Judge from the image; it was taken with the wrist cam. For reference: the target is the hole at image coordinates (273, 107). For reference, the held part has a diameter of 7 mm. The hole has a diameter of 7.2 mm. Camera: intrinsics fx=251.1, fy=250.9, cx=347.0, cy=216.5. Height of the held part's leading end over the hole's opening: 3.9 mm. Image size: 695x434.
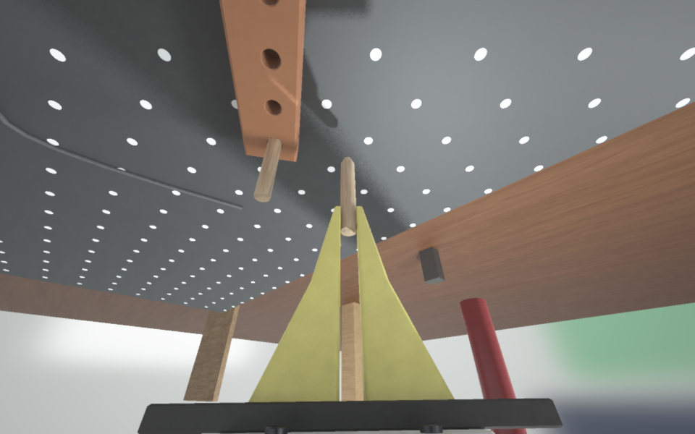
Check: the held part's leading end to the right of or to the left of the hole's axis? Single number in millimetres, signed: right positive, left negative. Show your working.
Leading end at [347, 159], hole at [273, 107]
Gap along the axis ≈ 3.9 mm
Pushed straight in, it lands at [347, 154]
Its miss has a component of 78.3 px right
Scale that way ≈ 2.05 px/mm
Offset = 78.3 / 2.05 = 38.2 mm
=> 38.2
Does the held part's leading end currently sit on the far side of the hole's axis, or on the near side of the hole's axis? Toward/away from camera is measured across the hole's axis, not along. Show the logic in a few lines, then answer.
Leading end at [347, 159], hole at [273, 107]
Gap along the axis ≈ 3.9 mm
Pushed straight in, it lands at [347, 154]
Its miss has a component of 34.0 px to the far side
Scale that way ≈ 1.68 px/mm
Offset = 34.0 / 1.68 = 20.2 mm
=> far side
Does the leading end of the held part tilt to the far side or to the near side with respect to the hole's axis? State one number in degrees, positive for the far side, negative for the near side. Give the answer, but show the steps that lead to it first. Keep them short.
Leading end at [347, 159]
30 mm back along its center line: [348, 202]
If it were straight, that would be at [348, 204]
The difference has a component of 1.8 px to the near side
At about 1.38 px/mm, that's 1.8 / 1.38 = 1.3 mm
Its tail end leans asin(1.3 / 30) = 2° that way, so its leading end points to the far side
=> 2
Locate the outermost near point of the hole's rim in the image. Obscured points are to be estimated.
[272, 100]
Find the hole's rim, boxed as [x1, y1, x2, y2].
[264, 100, 281, 115]
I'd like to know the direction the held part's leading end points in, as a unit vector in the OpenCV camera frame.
[-0.01, -0.80, 0.61]
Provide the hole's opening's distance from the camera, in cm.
12.8 cm
